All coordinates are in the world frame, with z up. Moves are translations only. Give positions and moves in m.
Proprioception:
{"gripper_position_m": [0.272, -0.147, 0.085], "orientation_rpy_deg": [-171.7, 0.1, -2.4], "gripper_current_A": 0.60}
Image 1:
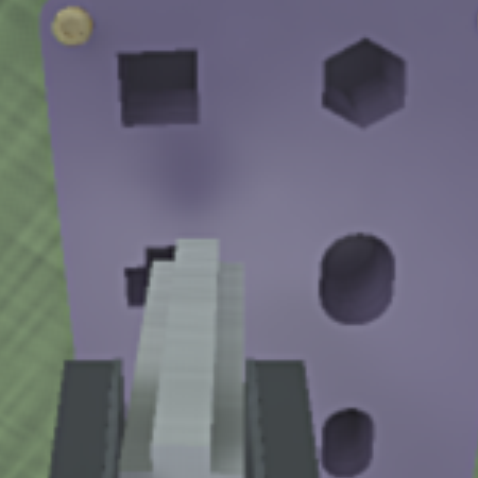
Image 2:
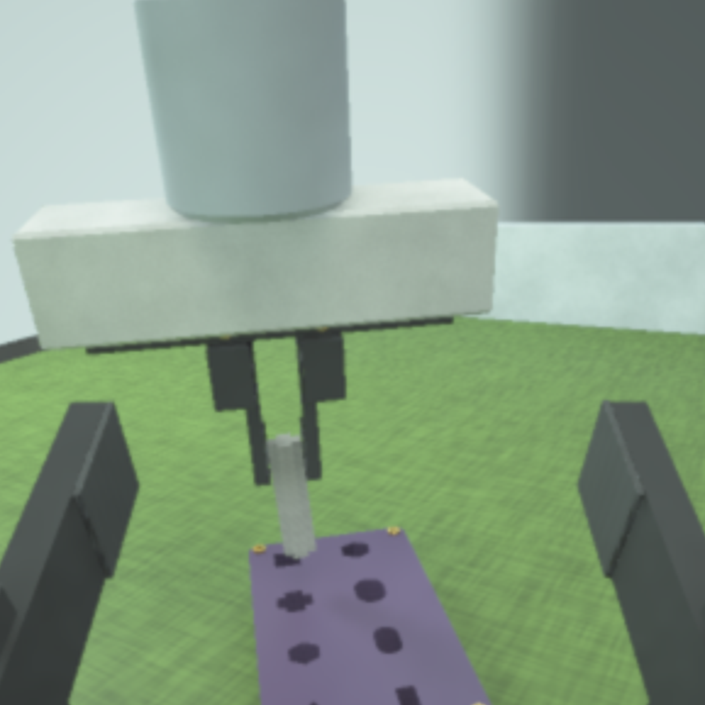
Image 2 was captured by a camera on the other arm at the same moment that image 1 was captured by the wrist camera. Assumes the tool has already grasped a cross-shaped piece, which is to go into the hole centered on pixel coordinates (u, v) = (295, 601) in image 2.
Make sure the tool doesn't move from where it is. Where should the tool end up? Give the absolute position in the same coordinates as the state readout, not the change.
[0.272, -0.147, 0.085]
